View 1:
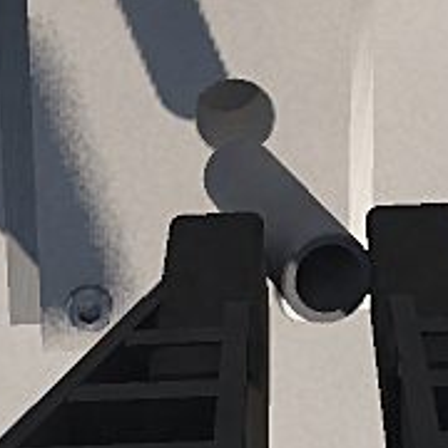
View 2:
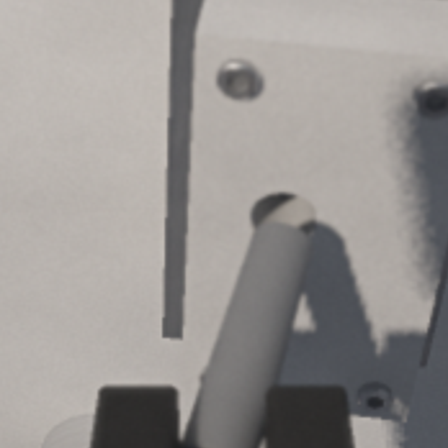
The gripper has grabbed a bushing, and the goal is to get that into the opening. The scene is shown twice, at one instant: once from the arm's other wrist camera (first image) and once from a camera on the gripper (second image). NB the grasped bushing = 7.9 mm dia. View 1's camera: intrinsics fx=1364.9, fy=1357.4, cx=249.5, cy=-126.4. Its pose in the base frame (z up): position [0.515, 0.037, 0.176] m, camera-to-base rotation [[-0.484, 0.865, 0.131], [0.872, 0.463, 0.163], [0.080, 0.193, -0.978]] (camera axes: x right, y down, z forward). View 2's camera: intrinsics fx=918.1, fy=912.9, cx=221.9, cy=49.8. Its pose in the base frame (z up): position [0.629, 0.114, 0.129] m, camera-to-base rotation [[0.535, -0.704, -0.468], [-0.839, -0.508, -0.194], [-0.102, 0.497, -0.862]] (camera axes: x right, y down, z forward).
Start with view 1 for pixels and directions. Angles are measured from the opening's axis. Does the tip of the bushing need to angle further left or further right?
Further right
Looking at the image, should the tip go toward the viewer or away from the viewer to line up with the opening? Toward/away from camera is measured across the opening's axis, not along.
Toward
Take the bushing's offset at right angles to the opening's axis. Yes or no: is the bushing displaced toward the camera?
No
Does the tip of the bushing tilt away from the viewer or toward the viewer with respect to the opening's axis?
Away
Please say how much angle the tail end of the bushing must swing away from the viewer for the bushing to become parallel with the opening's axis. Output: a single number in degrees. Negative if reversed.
5
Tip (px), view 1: (240, 175)
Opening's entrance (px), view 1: (234, 116)
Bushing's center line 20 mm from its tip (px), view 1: (293, 237)
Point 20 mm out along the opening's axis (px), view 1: (248, 193)
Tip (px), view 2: (282, 244)
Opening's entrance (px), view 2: (283, 219)
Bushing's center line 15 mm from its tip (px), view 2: (252, 343)
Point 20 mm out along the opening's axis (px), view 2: (275, 332)
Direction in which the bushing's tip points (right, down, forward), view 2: [0.28, -0.57, 0.77]
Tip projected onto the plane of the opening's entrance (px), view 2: (285, 200)
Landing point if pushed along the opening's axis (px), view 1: (234, 144)
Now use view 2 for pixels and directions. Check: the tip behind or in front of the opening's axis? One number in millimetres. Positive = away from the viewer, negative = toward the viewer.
-3.2
